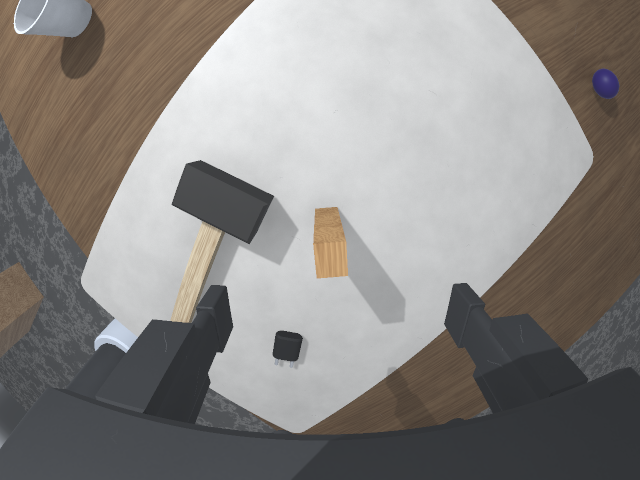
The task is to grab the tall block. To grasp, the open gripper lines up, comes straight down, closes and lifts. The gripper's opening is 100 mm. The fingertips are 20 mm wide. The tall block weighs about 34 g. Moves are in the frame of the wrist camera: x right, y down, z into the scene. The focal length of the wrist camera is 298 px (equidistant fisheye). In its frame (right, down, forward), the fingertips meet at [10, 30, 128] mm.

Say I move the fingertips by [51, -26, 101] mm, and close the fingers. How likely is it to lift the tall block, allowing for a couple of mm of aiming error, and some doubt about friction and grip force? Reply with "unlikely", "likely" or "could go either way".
unlikely
